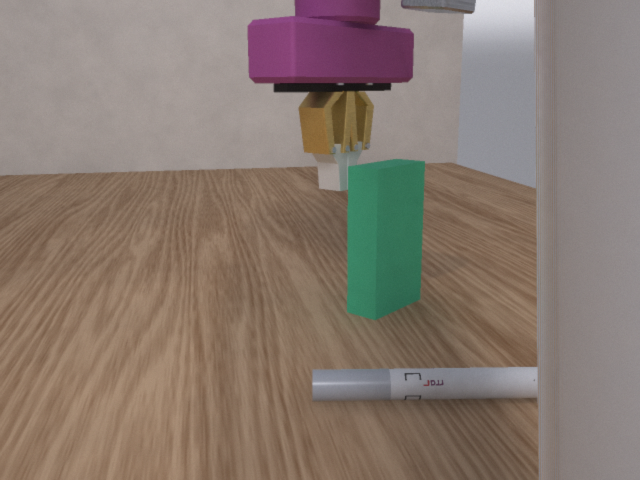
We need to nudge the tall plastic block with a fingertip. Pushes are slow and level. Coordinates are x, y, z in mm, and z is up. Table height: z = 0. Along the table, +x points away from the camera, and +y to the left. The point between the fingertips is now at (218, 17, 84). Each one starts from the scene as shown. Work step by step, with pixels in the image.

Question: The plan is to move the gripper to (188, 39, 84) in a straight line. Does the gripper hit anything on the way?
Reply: Path of the gripper's tip: (337, 188) to (307, 195)
Height above the table: 84 mm to 84 mm
Nothing is in the way.
Answer: No.

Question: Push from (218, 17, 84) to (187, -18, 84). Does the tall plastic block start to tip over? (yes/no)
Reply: Center of mass: (386, 236)
Path: (337, 188) to (388, 194)
The push is 84 mm up, and the edge of the base is 13 mm past the center of mass.
Tipping takes table friction over about 0.2, and most tables have more.
Answer: yes
